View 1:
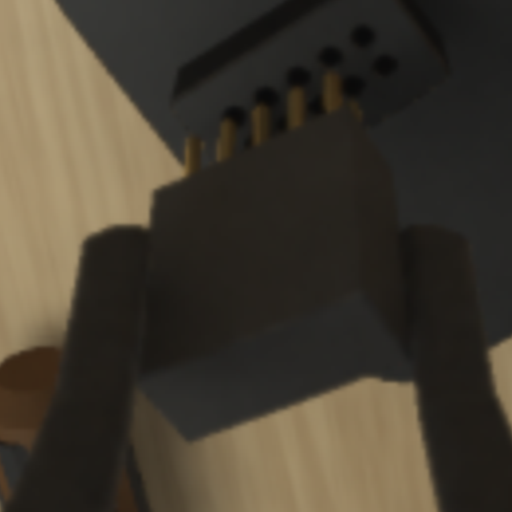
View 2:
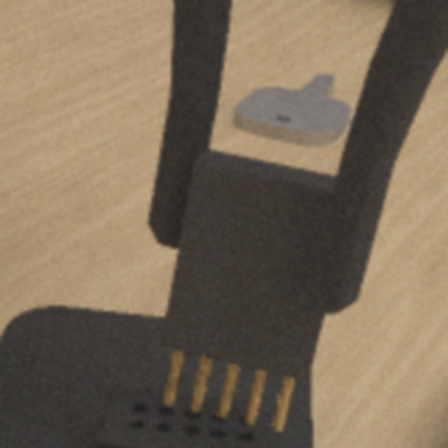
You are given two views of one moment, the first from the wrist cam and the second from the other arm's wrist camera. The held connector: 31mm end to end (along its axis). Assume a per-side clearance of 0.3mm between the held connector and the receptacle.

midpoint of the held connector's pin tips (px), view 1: (272, 125)
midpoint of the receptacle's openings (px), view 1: (309, 92)
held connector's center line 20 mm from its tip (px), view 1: (271, 271)
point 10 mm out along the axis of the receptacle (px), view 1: (309, 138)
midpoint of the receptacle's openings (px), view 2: (192, 421)
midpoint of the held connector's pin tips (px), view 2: (224, 409)
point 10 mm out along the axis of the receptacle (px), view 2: (199, 356)
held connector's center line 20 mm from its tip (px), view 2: (256, 262)
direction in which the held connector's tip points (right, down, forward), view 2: [-0.16, 0.89, 0.43]
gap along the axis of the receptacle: 2.5 mm
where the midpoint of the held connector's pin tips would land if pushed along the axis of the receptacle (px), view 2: (222, 425)
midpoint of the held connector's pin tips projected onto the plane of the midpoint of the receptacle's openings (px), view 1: (273, 113)
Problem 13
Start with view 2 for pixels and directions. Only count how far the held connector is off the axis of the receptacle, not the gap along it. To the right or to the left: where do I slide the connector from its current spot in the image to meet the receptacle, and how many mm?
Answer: To the left, 3.9 mm
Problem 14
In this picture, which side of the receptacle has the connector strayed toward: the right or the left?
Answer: It has strayed toward the right.
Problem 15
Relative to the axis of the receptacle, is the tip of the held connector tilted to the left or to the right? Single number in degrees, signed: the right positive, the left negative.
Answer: -5
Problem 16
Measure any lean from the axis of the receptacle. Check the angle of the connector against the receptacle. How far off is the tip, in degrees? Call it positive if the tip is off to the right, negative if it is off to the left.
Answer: -5°
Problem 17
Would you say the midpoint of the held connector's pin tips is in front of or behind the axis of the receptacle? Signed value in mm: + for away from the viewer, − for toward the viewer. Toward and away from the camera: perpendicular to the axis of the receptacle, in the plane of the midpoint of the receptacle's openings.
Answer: -0.1
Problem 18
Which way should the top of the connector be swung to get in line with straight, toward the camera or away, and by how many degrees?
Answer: Toward the camera, 10°
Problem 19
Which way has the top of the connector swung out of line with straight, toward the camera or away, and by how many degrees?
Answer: Away from the camera, 10°
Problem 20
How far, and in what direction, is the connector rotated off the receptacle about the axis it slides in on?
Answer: 6 degrees clockwise
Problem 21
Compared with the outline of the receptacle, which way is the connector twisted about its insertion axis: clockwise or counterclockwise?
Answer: It's twisted clockwise.
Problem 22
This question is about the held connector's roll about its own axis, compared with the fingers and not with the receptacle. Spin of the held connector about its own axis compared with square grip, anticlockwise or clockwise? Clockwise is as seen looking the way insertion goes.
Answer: anticlockwise
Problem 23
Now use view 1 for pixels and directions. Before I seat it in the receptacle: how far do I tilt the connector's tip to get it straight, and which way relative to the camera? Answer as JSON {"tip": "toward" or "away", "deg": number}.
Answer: {"tip": "away", "deg": 11}
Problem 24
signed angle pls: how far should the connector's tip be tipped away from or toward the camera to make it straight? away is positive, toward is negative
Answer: +11°
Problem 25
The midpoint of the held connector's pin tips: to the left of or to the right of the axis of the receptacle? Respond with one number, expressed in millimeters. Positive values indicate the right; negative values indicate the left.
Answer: -3.2
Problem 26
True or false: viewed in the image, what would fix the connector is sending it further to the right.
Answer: True
